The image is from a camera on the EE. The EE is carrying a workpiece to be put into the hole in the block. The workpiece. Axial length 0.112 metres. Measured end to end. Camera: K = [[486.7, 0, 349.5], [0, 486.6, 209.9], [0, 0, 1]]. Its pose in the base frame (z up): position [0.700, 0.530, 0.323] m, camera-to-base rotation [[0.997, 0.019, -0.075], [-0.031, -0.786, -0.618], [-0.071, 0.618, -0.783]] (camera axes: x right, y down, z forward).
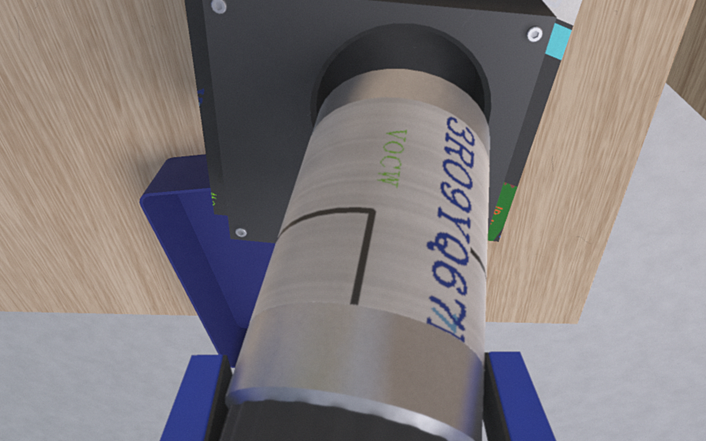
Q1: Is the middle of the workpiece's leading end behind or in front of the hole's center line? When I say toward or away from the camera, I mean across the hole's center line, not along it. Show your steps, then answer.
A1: Leading end at [401, 136], hole at [399, 114]
Gap along the axis ≈ 10.5 mm
Pushed straight in, it lands at [401, 121]
Its miss has a component of 7.2 px away from the viewer
Scale that way ≈ 2.47 px/mm
Offset = 7.2 / 2.47 = 2.9 mm
Answer: Behind

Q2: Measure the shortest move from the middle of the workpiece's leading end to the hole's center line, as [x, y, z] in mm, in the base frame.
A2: [-0.8, 2.9, 0.0]

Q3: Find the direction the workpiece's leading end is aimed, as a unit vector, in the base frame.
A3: [0.13, 0.26, -0.96]

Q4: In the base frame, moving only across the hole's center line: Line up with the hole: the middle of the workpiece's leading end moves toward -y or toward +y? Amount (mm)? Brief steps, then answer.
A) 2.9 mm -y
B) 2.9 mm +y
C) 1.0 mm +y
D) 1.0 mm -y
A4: Move to the right ≈ -0.6 mm, along [1.00, 0.05, 0.00]
Move away from the viewer ≈ -2.9 mm, along [0.05, -1.00, 0.00]
y: -0.6 × 0.05 + -2.9 × -1.0 = 2.9 mm
Answer: B

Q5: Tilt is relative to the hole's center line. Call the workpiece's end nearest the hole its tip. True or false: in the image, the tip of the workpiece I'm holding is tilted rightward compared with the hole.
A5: True

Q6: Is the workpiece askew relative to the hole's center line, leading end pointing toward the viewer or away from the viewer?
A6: Toward

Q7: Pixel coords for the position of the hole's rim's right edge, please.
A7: [485, 111]

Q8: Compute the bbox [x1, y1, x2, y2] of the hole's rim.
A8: [316, 29, 484, 183]

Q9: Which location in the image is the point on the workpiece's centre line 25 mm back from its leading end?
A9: [391, 191]

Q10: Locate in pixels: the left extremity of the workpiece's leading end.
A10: [324, 131]

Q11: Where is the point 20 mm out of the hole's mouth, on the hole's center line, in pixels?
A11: [399, 142]

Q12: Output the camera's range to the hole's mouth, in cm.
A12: 18.1 cm

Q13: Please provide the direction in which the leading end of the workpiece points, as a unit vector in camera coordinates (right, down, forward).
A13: [0.19, -0.79, 0.58]

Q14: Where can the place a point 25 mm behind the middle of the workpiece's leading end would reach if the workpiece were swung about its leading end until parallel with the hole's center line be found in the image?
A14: [402, 176]

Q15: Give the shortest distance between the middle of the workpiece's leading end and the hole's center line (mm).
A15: 3.0
